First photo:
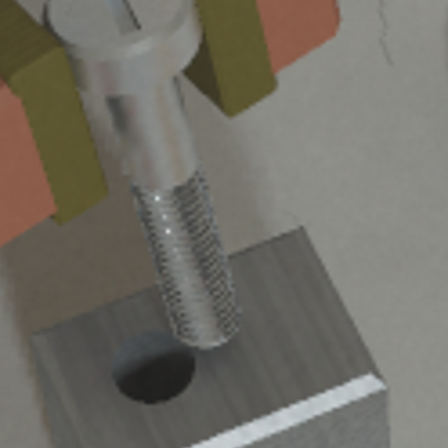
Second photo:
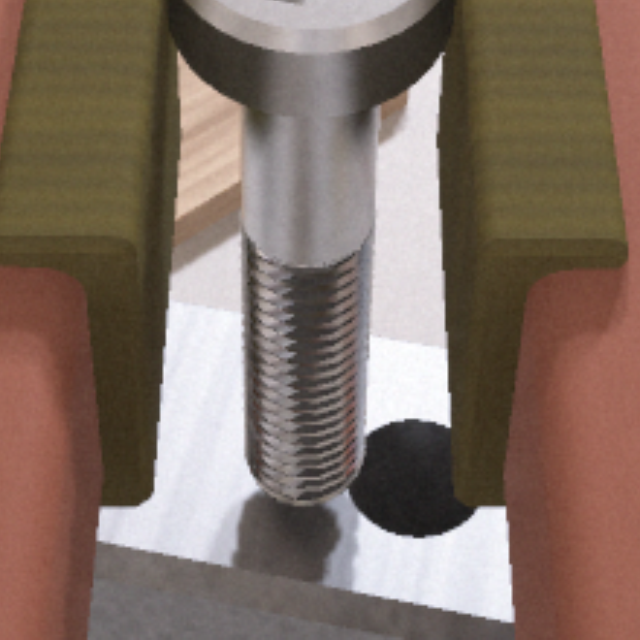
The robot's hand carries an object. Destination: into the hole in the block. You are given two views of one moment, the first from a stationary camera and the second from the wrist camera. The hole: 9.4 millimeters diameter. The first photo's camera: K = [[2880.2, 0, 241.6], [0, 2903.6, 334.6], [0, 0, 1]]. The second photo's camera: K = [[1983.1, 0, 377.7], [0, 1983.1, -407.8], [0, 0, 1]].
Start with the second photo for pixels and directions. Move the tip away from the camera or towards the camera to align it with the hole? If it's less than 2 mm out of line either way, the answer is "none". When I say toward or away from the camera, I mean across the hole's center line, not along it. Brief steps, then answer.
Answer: The second photo: tip at (304, 452), hole at (416, 476)
The first photo: tip at (207, 322), hole at (153, 366)
Let g be the gap along the axis, d the offset away from the second photo's camera, and s the offset to the right in the second photo
s ≈ -7.4 mm
In the second photo it looks 1.0 mm out along the axis: 0.64 g + 0.77 d + 0.03 s = 1.0
In the first photo it looks 3.8 mm out along the axis: 0.51 g - 0.79 d - 0.34 s = 3.8
Solving: g = 2.2 mm, d = -0.2 mm
Final answer: none

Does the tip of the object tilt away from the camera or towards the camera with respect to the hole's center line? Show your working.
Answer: Tip at (304, 452)
30 mm back along its center line: (308, 167)
If it were straight, that would be at (310, 94)
The difference has a component of 65.8 px towards the camera
At about 11.79 px/mm, that's 65.8 / 11.79 = 5.6 mm
Its upper end leans asin(5.6 / 30) = 11° that way, so its tip points away from the camera
Final answer: away
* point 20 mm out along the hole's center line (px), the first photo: (136, 270)
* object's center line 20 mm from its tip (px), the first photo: (173, 201)
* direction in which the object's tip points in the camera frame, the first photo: [0.17, 0.63, 0.76]
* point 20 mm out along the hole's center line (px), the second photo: (427, 250)
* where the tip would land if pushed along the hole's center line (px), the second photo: (304, 474)
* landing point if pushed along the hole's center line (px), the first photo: (208, 332)
